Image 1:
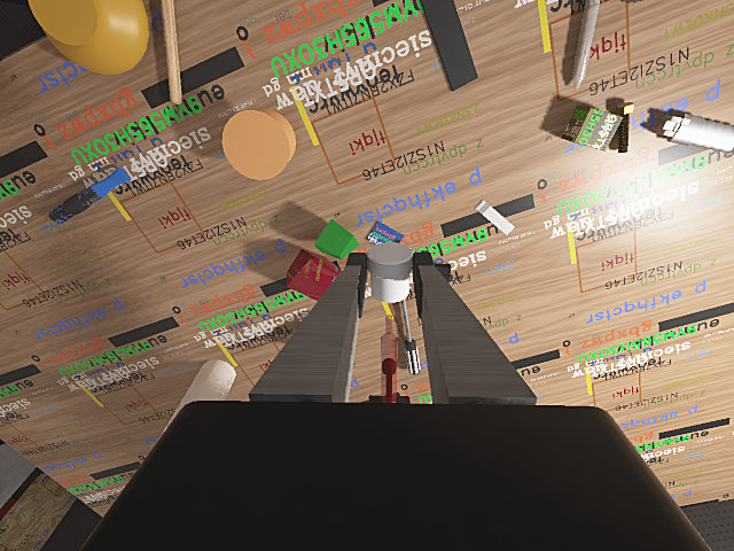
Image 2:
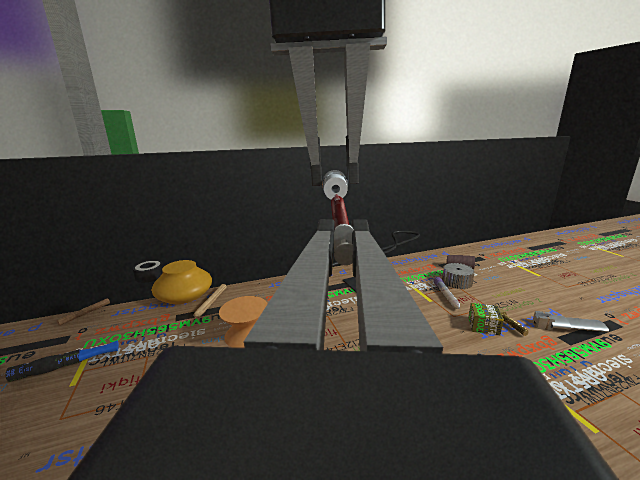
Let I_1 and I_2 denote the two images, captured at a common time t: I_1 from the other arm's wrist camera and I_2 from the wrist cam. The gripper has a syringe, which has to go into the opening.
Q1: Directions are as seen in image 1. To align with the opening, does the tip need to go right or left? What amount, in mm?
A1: 0 mm
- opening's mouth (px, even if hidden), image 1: (389, 291)
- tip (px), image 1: (389, 316)
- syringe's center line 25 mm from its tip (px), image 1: (389, 349)
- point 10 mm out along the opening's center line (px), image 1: (389, 306)
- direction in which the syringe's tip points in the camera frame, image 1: [-0.02, -0.86, -0.51]
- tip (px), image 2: (336, 196)
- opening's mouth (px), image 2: (335, 188)
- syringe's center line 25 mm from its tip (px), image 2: (337, 205)
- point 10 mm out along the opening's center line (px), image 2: (336, 191)
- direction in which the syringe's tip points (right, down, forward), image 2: [-0.01, -0.38, 0.92]
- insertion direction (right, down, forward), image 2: [-0.01, -0.39, 0.92]
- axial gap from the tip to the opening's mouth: 18 mm
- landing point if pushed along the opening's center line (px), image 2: (335, 190)
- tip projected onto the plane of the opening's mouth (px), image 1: (389, 290)
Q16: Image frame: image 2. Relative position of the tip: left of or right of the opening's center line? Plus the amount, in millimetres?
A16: 0 mm
